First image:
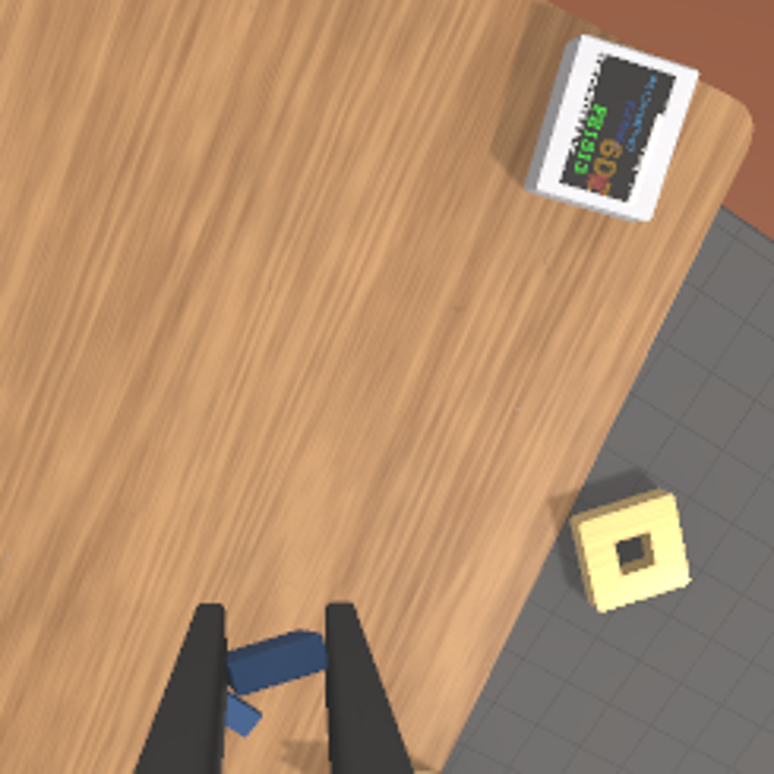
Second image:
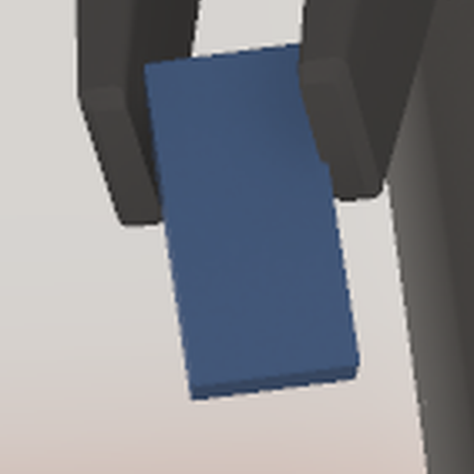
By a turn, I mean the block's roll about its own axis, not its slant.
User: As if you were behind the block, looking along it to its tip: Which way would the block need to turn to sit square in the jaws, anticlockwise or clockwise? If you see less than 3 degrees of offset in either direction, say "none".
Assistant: Clockwise
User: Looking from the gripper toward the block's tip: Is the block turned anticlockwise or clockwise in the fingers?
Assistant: Anticlockwise
